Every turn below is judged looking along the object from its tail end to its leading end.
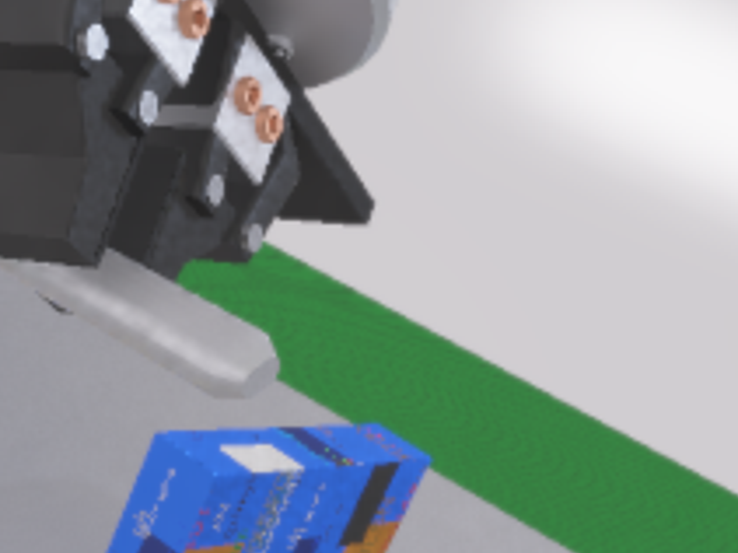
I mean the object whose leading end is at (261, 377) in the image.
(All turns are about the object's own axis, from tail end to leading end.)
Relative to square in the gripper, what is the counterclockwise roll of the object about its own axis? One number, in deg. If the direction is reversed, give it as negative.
27
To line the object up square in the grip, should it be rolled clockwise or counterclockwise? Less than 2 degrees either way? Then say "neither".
clockwise
